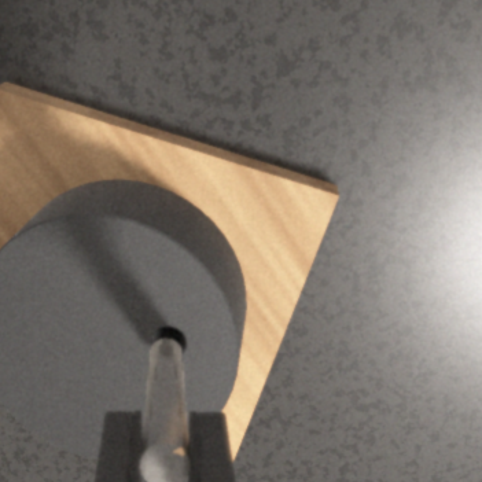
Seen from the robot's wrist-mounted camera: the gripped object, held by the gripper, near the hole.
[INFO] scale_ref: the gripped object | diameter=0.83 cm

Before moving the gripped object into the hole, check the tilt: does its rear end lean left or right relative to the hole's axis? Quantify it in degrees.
right, 5.0 deg
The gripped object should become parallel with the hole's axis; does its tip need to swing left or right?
right
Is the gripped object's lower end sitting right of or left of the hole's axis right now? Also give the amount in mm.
right, 0.2 mm
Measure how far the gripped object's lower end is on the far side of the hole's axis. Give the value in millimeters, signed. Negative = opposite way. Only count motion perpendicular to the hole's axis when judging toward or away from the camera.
0.2
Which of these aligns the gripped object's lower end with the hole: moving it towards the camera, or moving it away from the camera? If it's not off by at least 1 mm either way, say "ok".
ok
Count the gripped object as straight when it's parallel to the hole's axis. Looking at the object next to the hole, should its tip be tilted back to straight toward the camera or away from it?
Its tip should be tilted back toward the camera.
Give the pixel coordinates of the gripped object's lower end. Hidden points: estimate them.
(165, 353)
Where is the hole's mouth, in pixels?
(168, 342)
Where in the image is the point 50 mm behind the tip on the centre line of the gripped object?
(165, 428)
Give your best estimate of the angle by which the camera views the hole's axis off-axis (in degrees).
27.5 deg
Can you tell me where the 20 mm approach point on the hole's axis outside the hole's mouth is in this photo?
(156, 380)
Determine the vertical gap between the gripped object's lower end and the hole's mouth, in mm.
5.8 mm
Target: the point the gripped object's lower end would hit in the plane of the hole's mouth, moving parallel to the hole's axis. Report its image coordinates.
(169, 343)
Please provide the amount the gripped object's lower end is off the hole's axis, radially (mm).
0.3 mm
